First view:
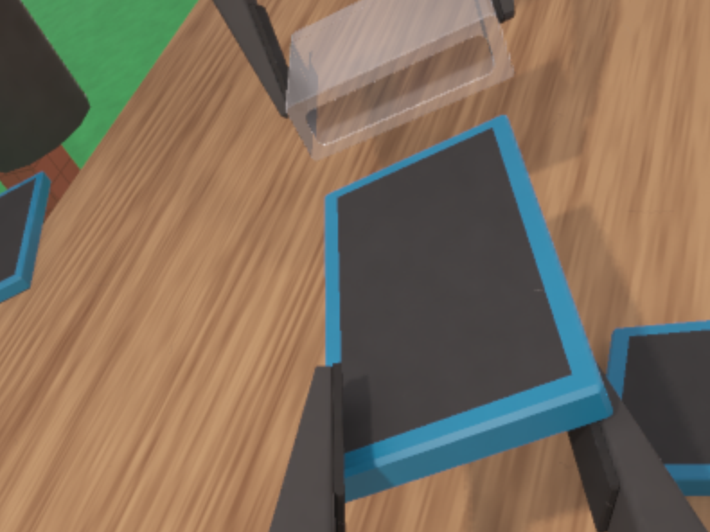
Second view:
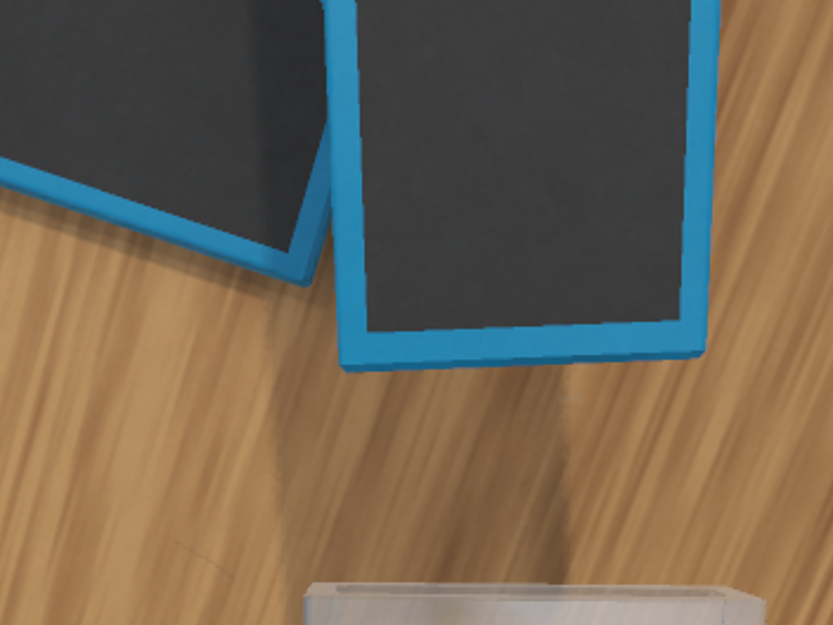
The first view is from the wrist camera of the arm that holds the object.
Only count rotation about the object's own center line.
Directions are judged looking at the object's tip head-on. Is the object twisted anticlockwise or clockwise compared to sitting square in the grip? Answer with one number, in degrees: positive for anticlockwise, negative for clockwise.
-25
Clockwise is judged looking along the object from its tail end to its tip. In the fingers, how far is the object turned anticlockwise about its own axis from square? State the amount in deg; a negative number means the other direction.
25
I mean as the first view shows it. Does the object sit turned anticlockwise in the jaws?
yes
